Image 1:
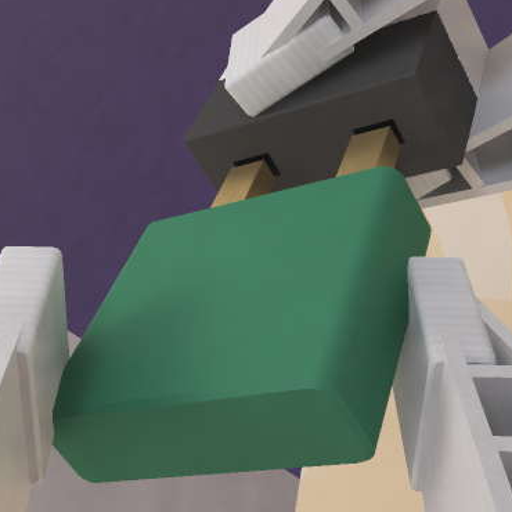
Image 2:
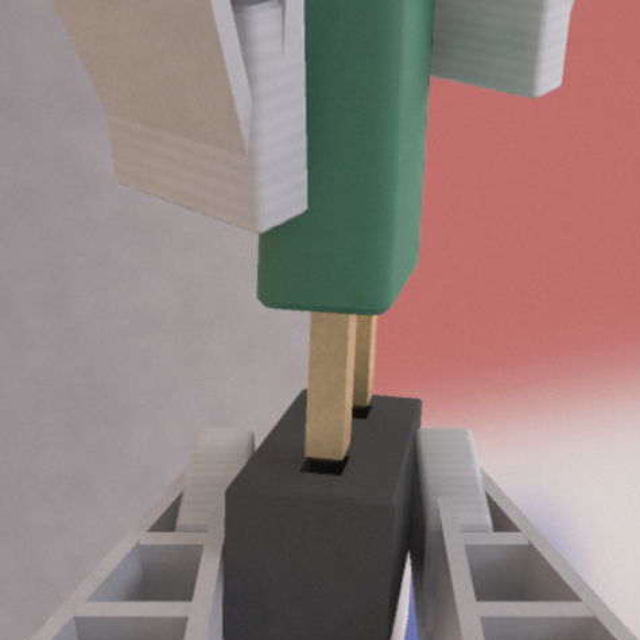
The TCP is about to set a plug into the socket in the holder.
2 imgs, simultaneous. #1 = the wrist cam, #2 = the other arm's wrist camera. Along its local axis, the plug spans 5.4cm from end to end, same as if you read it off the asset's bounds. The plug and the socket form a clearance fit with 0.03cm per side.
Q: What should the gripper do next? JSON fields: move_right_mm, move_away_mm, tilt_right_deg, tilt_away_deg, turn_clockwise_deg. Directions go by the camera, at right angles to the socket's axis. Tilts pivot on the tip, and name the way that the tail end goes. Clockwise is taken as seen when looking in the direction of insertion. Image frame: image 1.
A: {"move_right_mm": 0.1, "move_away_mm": 0.2, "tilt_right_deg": 0, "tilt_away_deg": 0, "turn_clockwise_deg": 0}

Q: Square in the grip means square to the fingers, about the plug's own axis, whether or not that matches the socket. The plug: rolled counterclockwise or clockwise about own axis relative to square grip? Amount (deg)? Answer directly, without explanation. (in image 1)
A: counterclockwise, 32°

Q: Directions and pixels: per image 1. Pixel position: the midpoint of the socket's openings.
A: (315, 153)

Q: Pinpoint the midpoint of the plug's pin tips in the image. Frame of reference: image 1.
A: (313, 156)

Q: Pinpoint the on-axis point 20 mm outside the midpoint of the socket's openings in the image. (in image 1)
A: (279, 237)

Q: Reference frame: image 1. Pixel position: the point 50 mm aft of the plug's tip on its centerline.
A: (203, 410)

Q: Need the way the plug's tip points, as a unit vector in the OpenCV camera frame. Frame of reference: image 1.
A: [0.30, -0.60, 0.74]

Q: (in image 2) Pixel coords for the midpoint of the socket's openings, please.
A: (340, 435)

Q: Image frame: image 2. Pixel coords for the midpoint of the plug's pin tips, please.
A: (342, 425)

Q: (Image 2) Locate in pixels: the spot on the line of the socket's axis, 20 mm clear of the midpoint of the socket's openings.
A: (348, 270)

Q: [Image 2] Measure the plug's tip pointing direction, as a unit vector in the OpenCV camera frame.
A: [-0.05, 0.98, 0.20]

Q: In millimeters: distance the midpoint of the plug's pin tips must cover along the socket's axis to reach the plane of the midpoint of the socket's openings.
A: 1.2 mm

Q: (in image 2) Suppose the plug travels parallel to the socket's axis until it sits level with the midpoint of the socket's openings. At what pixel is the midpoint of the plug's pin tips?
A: (342, 435)

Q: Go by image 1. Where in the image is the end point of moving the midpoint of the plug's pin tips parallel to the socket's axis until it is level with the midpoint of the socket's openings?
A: (315, 151)
